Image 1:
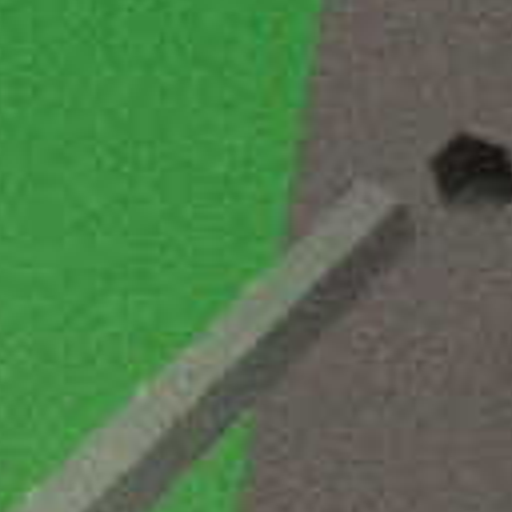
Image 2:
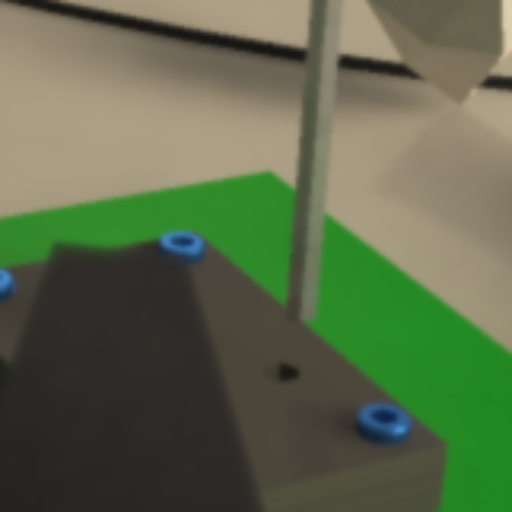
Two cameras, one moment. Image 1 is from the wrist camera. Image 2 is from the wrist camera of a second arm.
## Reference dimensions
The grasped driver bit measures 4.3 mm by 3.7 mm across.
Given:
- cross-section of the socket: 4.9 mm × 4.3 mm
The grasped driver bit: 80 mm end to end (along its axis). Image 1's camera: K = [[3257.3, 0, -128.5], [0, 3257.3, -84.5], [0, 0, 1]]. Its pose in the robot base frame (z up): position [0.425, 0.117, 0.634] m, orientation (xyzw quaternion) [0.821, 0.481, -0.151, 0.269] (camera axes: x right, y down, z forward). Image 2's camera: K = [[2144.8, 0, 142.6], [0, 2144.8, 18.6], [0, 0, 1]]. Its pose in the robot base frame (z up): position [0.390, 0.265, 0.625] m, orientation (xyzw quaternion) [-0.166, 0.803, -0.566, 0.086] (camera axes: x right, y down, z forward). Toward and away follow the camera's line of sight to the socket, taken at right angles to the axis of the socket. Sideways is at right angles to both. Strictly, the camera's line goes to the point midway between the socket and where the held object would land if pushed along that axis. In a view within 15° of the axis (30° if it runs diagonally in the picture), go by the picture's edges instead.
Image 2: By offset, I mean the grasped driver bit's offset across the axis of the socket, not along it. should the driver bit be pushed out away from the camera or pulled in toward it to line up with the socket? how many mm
pulled in toward the camera, 1 mm
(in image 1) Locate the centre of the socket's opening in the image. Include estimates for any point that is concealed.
[476, 178]
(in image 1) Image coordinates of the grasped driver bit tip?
[377, 221]
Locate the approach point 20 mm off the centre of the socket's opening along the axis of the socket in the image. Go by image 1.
[315, 341]
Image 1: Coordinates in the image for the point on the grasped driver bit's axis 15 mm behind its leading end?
[247, 348]
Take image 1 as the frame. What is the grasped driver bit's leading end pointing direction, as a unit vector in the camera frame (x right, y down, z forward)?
[0.51, -0.30, 0.81]
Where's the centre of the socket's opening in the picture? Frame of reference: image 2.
[281, 372]
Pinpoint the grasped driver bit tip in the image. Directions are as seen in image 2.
[300, 315]
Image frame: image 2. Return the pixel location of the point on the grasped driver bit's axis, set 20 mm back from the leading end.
[312, 167]
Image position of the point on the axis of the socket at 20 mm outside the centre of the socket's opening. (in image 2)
[293, 226]
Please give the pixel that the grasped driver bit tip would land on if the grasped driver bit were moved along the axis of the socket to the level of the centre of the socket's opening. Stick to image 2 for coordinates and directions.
[295, 368]
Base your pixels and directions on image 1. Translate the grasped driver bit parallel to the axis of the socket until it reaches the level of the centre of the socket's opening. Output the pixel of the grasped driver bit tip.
[433, 166]
